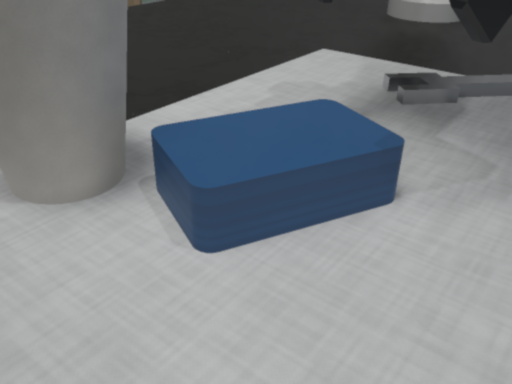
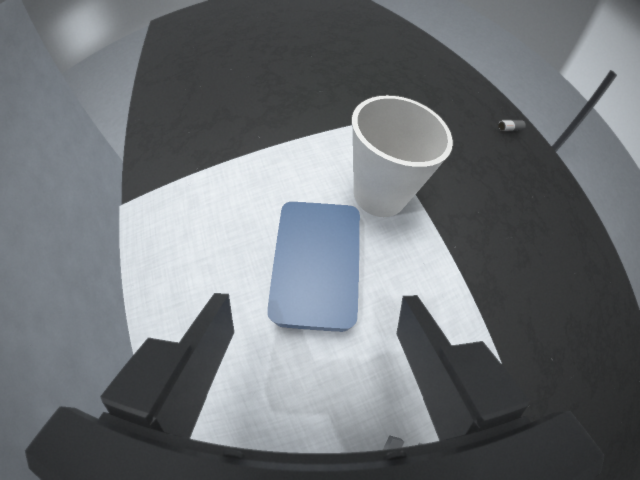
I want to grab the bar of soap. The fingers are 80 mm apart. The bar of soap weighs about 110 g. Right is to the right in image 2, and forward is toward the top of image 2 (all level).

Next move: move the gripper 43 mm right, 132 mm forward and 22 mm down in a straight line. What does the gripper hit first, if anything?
The cup
